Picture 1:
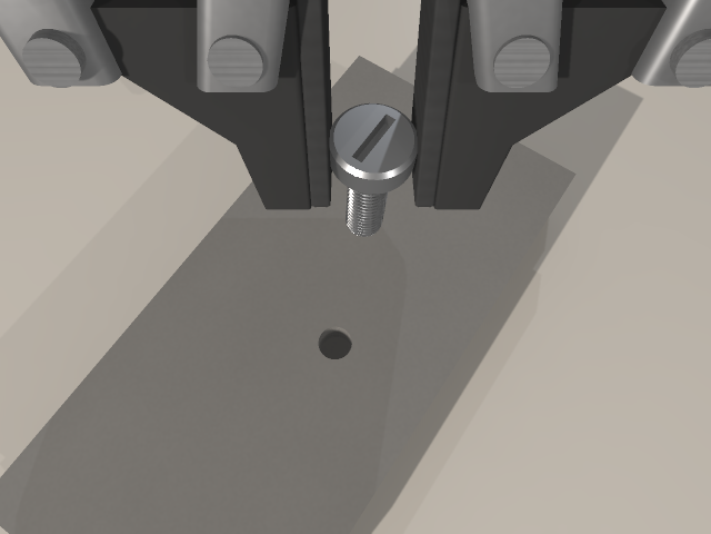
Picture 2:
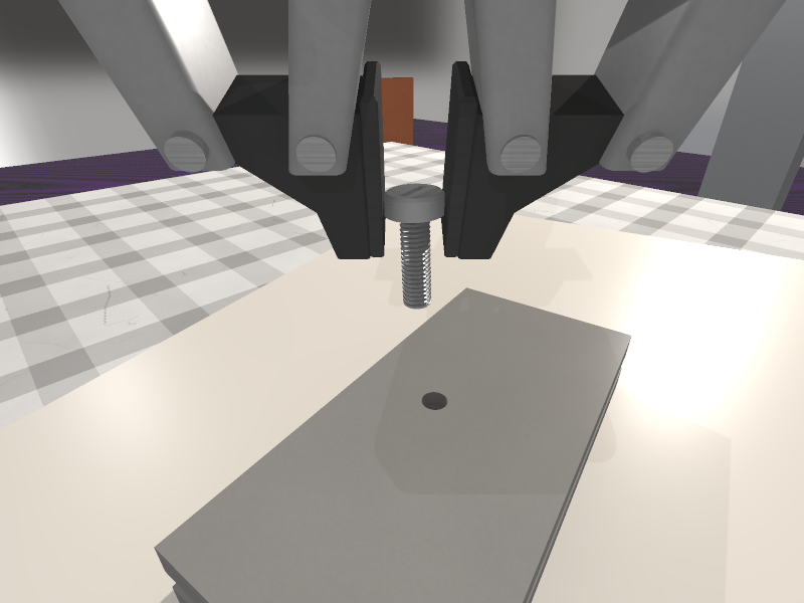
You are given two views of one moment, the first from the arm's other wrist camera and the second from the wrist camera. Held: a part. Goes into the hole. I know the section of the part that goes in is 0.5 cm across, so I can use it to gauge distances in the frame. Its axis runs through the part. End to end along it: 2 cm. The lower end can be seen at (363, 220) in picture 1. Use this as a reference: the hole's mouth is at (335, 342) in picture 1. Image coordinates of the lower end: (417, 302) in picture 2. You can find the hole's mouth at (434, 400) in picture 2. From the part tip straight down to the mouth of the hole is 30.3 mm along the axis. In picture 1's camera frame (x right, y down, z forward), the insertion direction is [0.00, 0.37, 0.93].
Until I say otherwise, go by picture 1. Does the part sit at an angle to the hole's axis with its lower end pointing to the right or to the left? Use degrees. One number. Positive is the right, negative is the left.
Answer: -2
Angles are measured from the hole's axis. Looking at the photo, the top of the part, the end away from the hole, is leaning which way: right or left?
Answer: right
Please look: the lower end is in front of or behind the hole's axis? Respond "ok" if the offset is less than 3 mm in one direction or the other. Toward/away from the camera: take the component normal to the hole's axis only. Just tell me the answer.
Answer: behind
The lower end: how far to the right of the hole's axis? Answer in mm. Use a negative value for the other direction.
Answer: 5.0
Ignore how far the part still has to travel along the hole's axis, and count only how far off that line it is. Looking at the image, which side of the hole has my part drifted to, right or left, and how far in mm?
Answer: Right, 5.0 mm
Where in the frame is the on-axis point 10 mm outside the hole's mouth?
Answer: (333, 326)
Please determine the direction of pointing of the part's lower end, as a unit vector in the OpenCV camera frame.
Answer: [-0.04, 0.37, 0.93]
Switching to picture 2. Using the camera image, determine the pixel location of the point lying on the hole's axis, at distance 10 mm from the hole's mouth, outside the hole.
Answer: (436, 365)
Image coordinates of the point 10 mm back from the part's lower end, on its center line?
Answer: (415, 249)
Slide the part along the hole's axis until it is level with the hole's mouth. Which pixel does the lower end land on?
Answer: (414, 429)
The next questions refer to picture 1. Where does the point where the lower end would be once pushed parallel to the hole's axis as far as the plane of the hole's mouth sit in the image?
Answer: (361, 295)
